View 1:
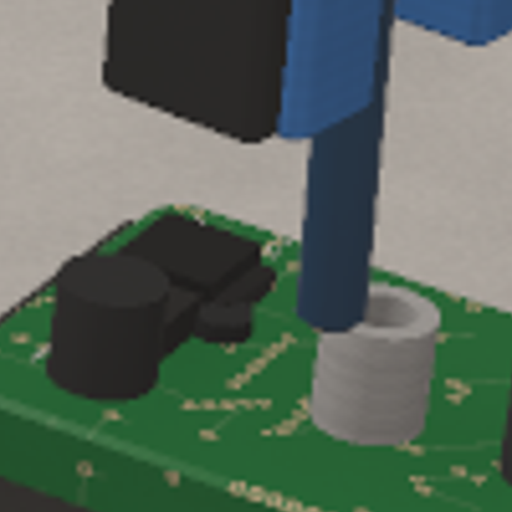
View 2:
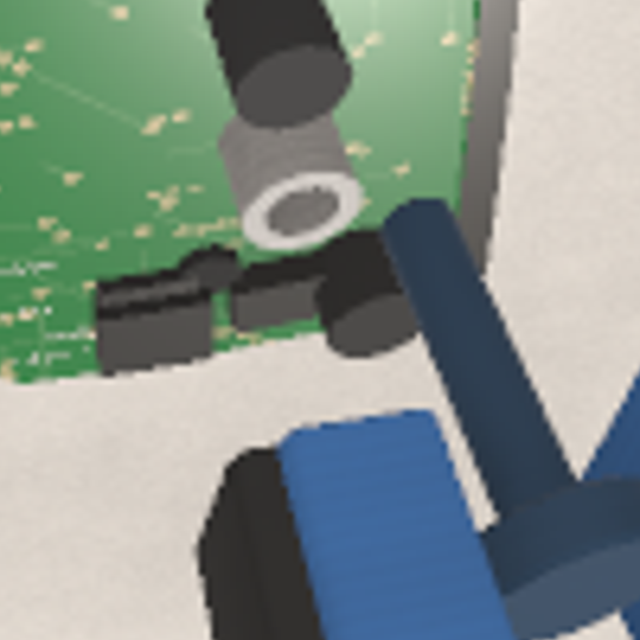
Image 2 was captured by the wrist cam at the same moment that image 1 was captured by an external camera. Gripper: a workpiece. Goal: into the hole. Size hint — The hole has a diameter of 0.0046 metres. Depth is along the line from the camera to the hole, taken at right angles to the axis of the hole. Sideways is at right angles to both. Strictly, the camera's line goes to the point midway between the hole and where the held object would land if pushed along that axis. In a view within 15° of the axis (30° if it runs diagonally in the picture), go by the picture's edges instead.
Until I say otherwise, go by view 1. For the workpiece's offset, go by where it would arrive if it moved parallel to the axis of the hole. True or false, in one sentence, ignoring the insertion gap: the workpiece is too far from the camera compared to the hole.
False, it is not too far from the camera.

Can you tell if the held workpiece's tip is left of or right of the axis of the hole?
left

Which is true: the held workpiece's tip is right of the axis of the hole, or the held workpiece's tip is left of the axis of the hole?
left

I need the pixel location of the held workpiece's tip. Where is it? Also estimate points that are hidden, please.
(330, 321)

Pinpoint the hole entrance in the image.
(382, 311)

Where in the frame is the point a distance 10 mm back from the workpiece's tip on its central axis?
(343, 177)

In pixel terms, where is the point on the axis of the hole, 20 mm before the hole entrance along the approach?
(423, 24)

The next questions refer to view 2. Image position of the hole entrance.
(302, 211)

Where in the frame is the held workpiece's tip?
(412, 213)

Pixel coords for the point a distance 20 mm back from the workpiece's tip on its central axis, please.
(517, 454)

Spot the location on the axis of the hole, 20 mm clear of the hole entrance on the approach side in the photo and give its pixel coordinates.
(383, 452)

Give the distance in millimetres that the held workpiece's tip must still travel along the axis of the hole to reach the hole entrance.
1.7 mm

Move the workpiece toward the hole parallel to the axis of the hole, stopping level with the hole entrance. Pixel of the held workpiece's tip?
(404, 195)

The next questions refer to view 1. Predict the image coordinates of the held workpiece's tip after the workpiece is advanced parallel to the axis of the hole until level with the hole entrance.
(327, 345)
